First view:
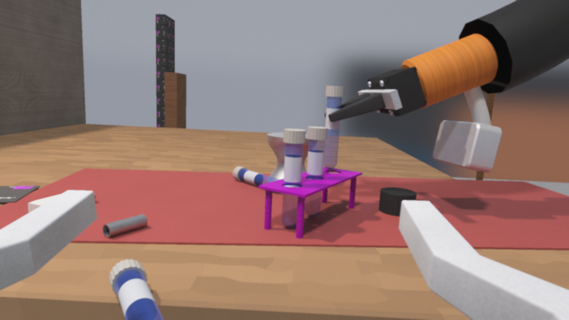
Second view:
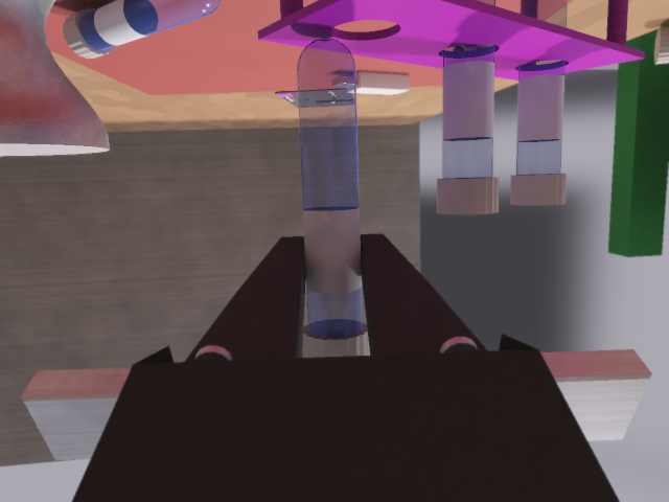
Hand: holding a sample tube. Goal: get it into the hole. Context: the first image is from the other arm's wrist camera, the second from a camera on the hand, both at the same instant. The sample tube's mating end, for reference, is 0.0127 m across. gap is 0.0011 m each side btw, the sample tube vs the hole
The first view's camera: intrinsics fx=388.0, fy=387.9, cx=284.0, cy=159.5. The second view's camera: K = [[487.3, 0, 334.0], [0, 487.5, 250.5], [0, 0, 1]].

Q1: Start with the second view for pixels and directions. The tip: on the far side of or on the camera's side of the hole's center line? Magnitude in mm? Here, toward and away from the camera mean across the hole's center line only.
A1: Far side, 1.1 mm
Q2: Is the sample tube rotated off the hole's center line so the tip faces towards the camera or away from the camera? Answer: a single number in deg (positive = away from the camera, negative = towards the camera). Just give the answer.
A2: 0
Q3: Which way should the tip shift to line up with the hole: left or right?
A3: Right
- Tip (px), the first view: (329,168)
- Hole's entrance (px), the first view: (333,171)
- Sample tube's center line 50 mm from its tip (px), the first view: (333,113)
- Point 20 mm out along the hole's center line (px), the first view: (334,149)
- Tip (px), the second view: (325,39)
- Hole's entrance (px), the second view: (365,30)
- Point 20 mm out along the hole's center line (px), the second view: (367,128)
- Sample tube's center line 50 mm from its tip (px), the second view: (333,268)
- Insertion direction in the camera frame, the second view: [-0.03, -0.99, -0.16]
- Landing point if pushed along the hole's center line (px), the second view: (325,34)
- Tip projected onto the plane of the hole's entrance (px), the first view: (329,169)
